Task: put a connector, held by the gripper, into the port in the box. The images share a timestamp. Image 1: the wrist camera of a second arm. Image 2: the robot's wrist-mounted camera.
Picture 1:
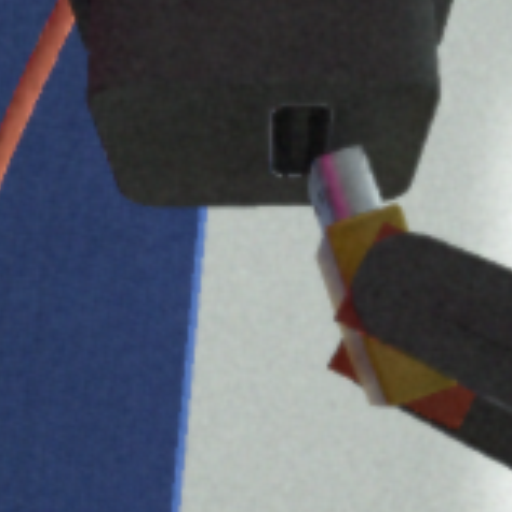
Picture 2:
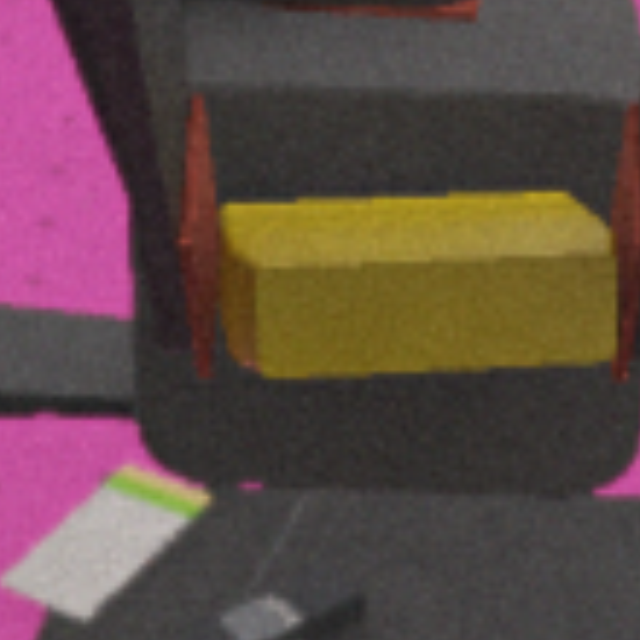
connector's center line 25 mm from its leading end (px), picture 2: x=432, y=304
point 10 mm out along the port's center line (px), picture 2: x=346, y=321
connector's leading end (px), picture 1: x=332, y=167
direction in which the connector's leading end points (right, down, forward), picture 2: [-0.13, -0.20, 0.97]
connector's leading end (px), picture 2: x=381, y=232
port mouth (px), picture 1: x=300, y=142

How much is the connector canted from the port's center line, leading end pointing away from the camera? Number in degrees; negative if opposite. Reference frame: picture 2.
17
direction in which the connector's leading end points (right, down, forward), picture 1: [-0.30, -0.90, 0.33]
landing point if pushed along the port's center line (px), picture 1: x=331, y=148
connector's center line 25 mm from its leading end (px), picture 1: x=401, y=370

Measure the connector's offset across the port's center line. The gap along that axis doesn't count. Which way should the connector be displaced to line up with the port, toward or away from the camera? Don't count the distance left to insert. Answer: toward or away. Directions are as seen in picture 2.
away

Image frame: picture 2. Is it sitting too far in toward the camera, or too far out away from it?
Too far in toward the camera
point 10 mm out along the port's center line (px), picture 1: x=302, y=224
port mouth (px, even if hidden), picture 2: x=350, y=258

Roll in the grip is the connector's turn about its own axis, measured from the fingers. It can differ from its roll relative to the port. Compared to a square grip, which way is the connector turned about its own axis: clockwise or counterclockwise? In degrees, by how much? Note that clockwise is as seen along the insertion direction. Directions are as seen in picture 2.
counterclockwise, 1 deg

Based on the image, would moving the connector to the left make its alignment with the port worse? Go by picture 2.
No

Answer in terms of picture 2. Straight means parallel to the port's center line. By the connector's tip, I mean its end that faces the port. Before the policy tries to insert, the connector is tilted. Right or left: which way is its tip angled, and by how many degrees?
Left, 8 degrees

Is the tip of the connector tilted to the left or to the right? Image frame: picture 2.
The tip is tilted to the left.
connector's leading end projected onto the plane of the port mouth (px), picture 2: x=381, y=218

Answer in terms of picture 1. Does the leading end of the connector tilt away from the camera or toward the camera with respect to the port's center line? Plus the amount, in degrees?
toward, 10 deg

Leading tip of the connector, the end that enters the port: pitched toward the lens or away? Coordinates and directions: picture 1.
Toward the lens
